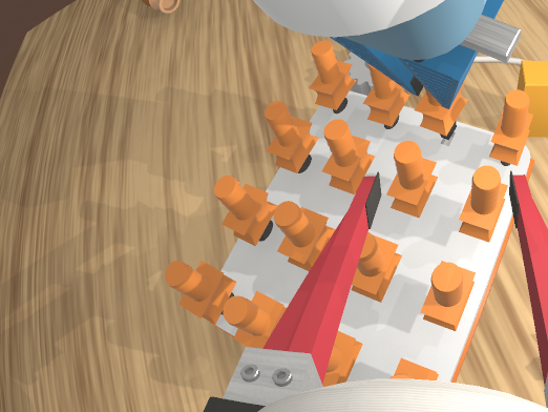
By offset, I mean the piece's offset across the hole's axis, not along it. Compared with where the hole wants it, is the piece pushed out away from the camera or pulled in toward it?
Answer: Pulled in
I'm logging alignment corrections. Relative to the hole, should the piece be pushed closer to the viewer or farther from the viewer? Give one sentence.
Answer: It should be pushed farther from the viewer.
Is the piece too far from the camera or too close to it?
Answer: Too close to the camera, by 4 mm.
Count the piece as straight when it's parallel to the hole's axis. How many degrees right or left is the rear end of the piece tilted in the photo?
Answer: 7° left.
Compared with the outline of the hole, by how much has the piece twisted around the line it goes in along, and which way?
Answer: Clockwise, 7°.
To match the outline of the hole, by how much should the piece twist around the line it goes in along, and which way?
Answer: Anticlockwise, 7°.
